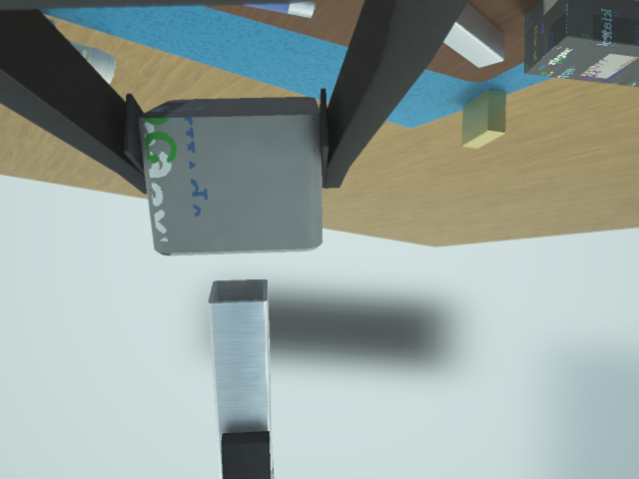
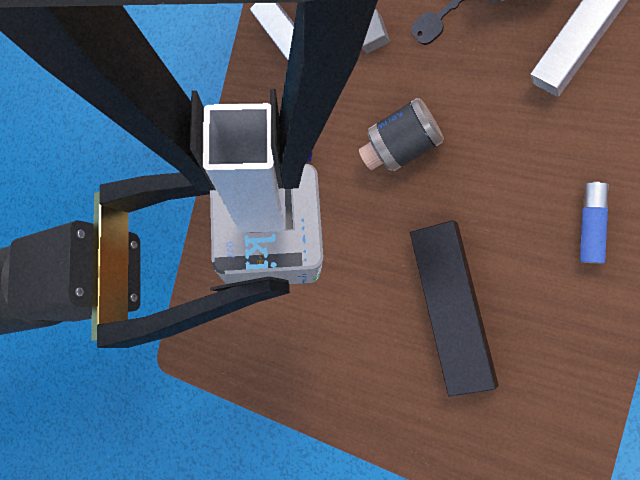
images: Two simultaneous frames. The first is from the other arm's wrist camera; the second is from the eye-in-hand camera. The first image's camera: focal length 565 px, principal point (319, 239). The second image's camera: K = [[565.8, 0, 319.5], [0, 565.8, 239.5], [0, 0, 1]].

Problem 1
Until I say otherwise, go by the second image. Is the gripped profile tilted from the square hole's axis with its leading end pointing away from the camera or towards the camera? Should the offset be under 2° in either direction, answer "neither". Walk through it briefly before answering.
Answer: If it were straight, the gripped profile would be seen about 17° from end-on
It's seen about 16° from end-on
Its rear end leans 17 - 16 = 1° towards the camera, so its leading end points away from the camera
Answer: neither

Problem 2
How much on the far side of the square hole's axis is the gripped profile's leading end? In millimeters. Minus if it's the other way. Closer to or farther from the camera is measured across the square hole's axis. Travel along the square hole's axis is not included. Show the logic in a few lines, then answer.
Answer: The second image: leading end at (261, 208), square hole at (270, 208)
The first image: leading end at (239, 290), square hole at (255, 225)
Let g be the gap along the axis, d the offset away from the second image's camera, and s the offset to the right in the second image
s ≈ -3.7 mm
In the second image it looks 0.6 mm out along the axis: 0.29 g + 0.96 d + 0.02 s = 0.6
In the first image it looks 22.6 mm out along the axis: 0.95 g + 0.07 d - 0.3 s = 22.6
Solving: g = 23.1 mm, d = -6.3 mm
Answer: -6.3

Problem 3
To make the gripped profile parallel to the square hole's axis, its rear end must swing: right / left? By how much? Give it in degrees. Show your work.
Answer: Leading end at (261, 208)
50 mm back along its center line: (248, 169)
If it were straight, that would be at (251, 166)
The difference has a component of 3.4 px left
At about 2.98 px/mm, that's 3.4 / 2.98 = 1.1 mm
Its rear end leans asin(1.1 / 50) = 1° that way, so its leading end points right
Answer: Right, 1°
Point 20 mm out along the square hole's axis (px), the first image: (258, 279)
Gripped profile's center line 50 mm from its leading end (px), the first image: (244, 411)
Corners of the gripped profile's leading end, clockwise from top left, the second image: (238, 186), (284, 185), (285, 231), (237, 232)
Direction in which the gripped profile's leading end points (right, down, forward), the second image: [-0.01, 0.21, 0.98]
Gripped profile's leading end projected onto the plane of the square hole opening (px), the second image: (264, 223)
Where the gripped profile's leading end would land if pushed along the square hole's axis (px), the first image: (234, 228)
